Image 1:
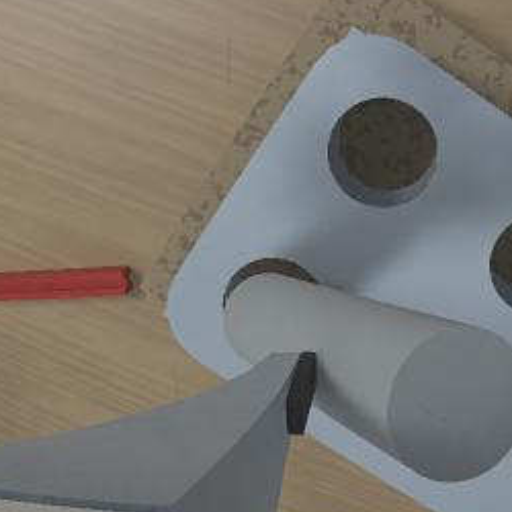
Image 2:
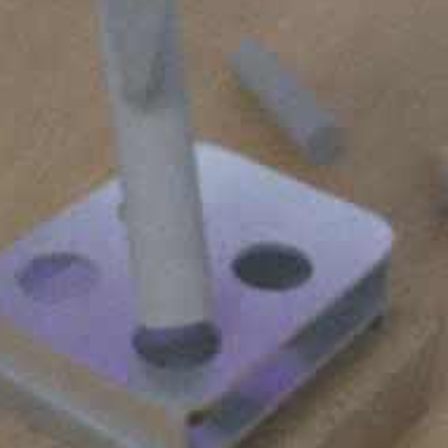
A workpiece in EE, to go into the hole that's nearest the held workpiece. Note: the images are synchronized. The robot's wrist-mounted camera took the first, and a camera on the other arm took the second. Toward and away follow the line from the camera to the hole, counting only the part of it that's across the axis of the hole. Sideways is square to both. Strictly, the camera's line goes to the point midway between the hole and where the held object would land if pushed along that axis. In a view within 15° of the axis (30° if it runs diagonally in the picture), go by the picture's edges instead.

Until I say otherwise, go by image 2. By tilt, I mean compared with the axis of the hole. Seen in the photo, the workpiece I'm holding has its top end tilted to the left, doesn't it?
Yes
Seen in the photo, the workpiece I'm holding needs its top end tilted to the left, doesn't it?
No
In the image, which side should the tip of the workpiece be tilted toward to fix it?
Left
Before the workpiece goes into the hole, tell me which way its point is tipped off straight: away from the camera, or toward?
Toward
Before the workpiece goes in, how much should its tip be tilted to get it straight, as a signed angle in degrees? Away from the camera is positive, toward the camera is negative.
+28°
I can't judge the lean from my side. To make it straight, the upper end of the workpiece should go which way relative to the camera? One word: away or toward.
toward
